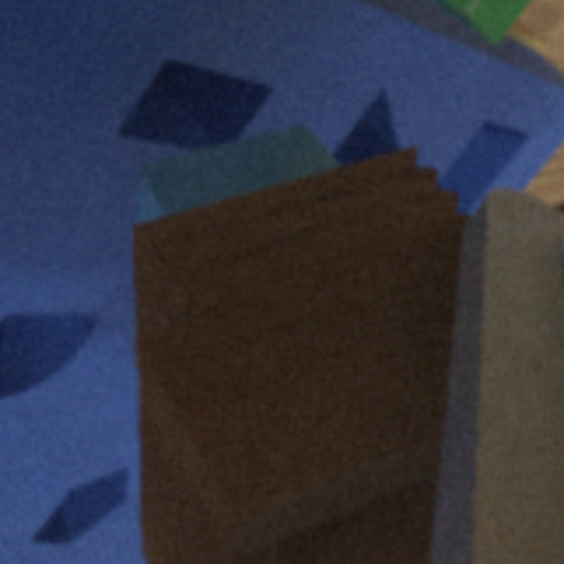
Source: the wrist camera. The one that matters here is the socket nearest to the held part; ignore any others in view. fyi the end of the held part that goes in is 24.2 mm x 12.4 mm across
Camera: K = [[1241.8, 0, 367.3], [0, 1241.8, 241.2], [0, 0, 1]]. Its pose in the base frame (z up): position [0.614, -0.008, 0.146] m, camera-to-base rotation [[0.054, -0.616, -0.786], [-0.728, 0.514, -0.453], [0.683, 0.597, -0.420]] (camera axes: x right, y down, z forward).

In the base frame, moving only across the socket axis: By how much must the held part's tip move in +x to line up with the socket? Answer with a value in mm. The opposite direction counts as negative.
+0.2
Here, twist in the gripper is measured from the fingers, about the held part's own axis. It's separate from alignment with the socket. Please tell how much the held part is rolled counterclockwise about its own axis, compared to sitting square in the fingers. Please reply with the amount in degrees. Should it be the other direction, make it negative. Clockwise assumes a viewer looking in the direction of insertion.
+30
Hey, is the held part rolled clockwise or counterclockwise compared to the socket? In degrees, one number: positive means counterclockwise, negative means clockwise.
+36
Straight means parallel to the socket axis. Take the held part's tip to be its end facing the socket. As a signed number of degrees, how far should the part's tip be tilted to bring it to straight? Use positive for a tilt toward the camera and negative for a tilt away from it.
+13°
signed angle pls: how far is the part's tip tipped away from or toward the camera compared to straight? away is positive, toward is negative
+13°
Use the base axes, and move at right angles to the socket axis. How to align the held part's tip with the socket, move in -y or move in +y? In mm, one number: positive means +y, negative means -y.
-4.3
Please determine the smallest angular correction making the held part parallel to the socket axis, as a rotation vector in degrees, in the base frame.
[11, -9, 1]
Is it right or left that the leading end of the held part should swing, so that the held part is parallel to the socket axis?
Left
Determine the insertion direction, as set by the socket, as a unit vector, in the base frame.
[0.06, -0.06, -1.00]
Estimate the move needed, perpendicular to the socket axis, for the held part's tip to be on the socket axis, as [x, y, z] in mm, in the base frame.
[0.2, -4.3, 0.3]
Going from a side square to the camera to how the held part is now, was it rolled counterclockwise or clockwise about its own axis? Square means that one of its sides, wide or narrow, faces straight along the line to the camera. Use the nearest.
Clockwise
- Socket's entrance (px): (199, 110)
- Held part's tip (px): (221, 178)
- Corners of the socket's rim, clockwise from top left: (167, 58), (275, 87), (226, 155), (114, 135)
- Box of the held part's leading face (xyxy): [139, 123, 302, 233]
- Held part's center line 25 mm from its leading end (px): (310, 305)
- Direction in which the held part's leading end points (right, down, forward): [-0.49, -0.64, 0.59]
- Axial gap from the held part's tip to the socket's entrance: 11.2 mm
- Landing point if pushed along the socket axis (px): (172, 125)
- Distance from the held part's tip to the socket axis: 4.3 mm
